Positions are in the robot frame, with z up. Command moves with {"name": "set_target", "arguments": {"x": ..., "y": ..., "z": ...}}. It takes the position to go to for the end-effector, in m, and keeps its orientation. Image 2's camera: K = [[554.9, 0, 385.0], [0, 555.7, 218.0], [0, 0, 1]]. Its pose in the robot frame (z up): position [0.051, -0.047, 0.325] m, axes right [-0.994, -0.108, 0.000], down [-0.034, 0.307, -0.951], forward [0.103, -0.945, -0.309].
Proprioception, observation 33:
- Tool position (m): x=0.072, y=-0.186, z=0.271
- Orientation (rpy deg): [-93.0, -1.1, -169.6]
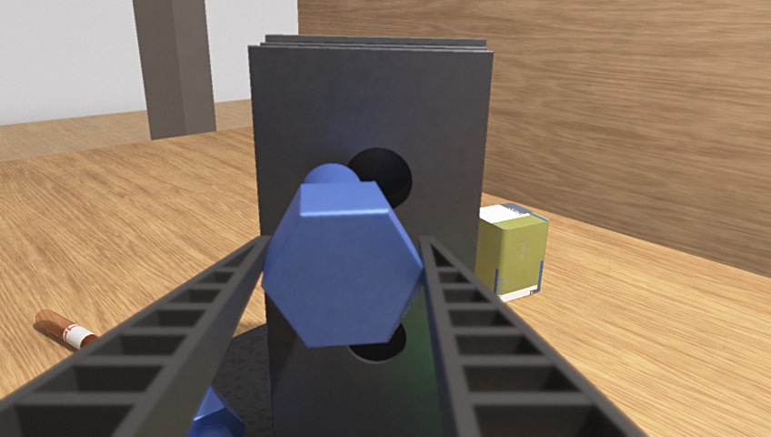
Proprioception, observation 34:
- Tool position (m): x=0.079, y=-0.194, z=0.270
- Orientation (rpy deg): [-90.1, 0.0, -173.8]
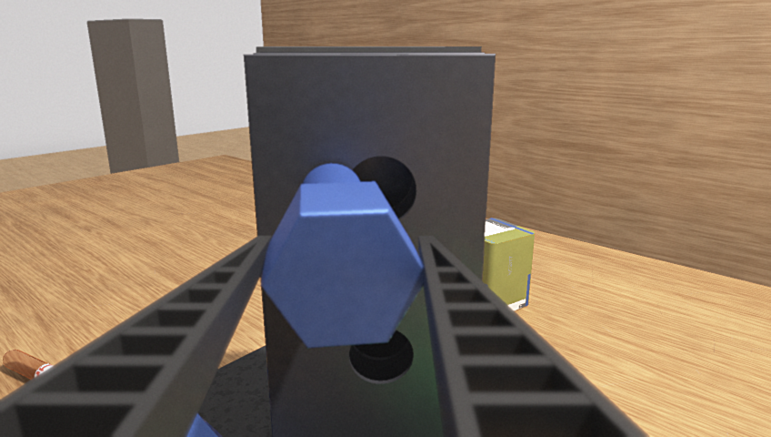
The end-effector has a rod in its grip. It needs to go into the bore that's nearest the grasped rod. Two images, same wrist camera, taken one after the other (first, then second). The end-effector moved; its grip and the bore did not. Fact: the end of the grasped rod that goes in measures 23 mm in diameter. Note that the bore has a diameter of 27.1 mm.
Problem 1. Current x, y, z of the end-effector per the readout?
x=0.079, y=-0.194, z=0.270
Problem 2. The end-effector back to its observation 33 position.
{"name": "set_target", "arguments": {"x": 0.072, "y": -0.186, "z": 0.271}}
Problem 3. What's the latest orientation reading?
[-90.1, 0.0, -173.8]
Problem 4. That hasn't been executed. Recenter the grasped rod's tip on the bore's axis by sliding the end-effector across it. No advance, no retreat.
{"name": "set_target", "arguments": {"x": 0.061, "y": -0.197, "z": 0.270}}
